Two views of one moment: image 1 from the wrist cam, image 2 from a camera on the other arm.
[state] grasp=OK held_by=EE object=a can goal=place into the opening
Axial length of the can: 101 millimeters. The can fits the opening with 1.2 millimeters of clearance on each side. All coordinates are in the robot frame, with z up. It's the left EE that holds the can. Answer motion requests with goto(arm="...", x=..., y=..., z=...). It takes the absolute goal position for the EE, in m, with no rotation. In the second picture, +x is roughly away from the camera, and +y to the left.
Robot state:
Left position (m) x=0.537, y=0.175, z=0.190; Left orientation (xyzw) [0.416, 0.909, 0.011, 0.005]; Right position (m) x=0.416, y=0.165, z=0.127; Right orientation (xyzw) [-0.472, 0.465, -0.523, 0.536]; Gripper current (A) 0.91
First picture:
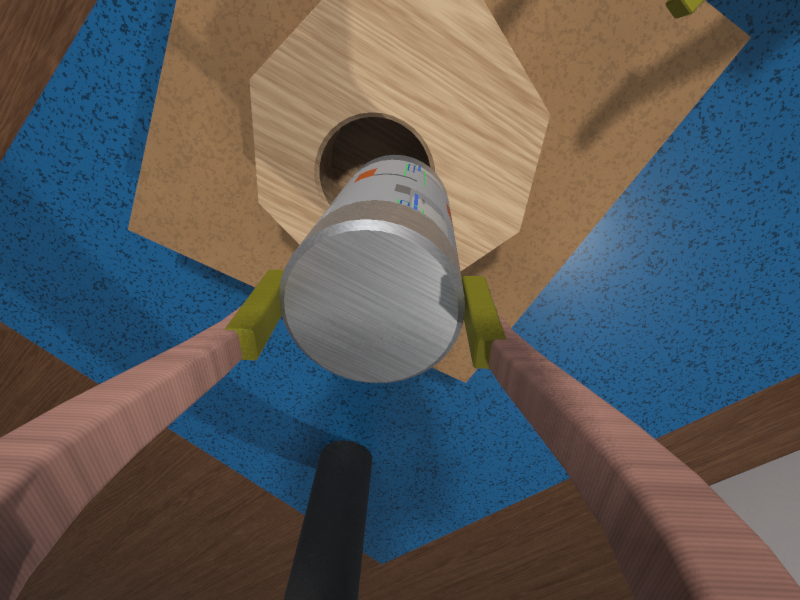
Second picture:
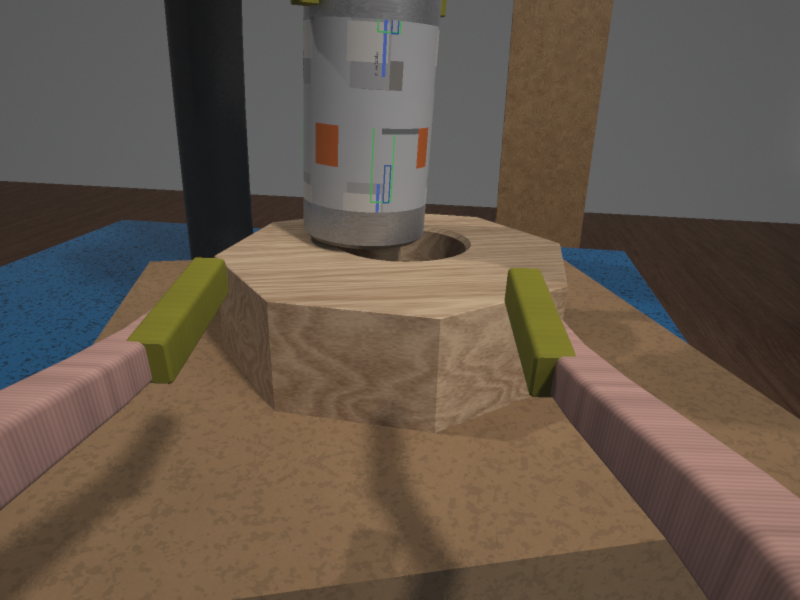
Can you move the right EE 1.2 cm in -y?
goto(arm="right", x=0.416, y=0.153, z=0.127)
